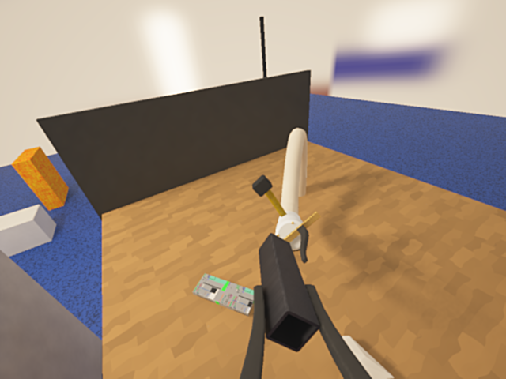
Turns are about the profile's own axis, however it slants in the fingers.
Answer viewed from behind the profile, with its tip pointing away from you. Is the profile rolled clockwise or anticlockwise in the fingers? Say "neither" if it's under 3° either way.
Clockwise

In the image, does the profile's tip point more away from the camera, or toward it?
Away
